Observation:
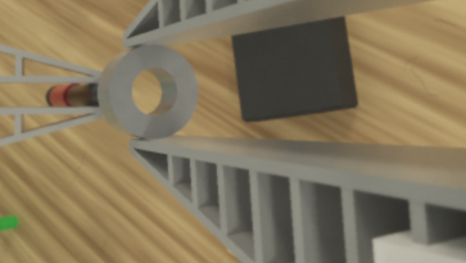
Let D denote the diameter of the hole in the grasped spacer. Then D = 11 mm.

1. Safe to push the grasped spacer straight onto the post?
Yes. It's lined up and straight, so slide it straight on.
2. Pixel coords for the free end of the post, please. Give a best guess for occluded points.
[105, 94]
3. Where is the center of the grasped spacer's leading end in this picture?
[140, 92]
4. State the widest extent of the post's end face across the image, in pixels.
14
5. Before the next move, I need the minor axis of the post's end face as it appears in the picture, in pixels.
13
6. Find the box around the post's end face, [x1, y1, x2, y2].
[98, 87, 111, 100]
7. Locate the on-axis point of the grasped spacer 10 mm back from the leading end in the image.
[154, 91]
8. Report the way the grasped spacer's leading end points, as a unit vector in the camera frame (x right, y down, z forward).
[-0.38, 0.07, 0.92]
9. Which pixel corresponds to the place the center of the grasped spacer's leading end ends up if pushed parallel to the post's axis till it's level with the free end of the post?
[104, 94]
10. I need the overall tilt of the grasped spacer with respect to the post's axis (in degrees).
0
